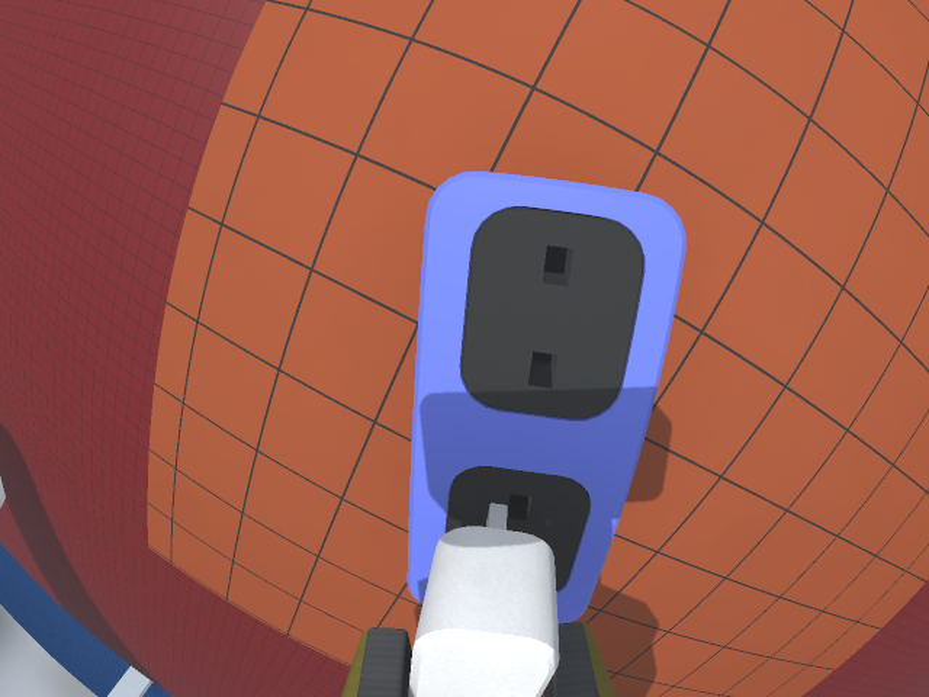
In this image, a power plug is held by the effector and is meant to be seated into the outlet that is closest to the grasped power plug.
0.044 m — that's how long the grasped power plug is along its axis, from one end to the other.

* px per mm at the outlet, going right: 3.9
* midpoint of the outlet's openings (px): (512, 540)
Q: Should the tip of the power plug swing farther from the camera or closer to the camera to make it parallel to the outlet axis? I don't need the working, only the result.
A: farther
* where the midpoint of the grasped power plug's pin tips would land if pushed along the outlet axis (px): (491, 535)
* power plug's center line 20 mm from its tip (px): (483, 606)
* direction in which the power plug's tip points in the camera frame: [0.10, -0.36, 0.93]
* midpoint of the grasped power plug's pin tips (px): (489, 544)
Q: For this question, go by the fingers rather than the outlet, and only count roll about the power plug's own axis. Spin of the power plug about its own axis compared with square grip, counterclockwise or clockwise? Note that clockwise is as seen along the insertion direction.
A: clockwise
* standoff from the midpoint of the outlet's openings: 3.6 mm
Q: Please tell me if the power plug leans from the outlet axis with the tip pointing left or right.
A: left
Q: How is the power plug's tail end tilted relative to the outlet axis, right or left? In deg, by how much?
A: 3 degrees right
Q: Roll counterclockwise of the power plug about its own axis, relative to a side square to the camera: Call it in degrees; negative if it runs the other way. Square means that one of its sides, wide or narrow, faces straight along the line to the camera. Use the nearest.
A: -5
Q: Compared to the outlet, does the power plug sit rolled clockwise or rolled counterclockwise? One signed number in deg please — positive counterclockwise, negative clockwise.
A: -3
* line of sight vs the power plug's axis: 45 degrees
